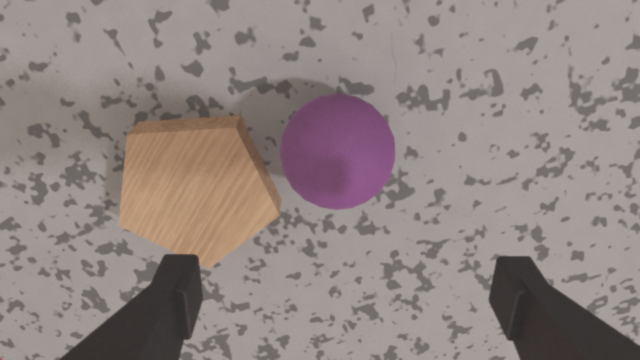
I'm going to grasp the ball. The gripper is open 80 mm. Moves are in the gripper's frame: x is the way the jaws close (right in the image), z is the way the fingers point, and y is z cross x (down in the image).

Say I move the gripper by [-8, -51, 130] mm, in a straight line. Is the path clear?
No

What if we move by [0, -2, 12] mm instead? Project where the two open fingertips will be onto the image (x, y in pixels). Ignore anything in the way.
[208, 248] and [480, 249]

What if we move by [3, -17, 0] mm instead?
[207, 224] and [514, 226]
